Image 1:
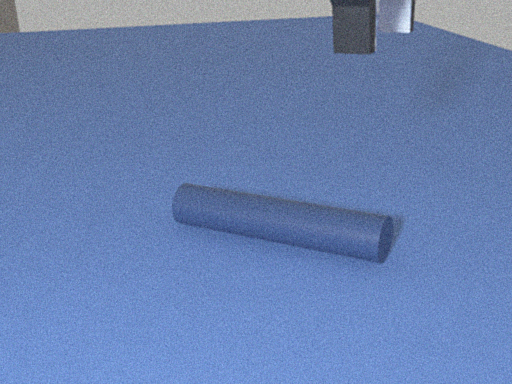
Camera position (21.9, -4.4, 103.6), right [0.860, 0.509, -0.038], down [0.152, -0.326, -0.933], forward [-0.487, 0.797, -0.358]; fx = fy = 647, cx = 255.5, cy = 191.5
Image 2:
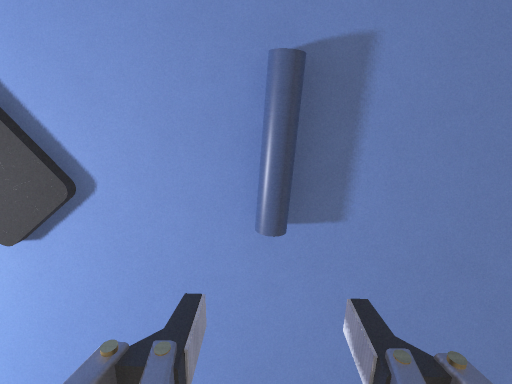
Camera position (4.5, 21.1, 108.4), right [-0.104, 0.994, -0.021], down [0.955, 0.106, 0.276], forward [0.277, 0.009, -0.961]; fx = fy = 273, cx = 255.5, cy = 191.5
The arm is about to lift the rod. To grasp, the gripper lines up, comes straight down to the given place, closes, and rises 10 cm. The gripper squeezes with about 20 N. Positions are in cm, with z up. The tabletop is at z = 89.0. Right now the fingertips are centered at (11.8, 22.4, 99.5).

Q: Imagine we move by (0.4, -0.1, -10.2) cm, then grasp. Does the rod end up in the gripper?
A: Yes.
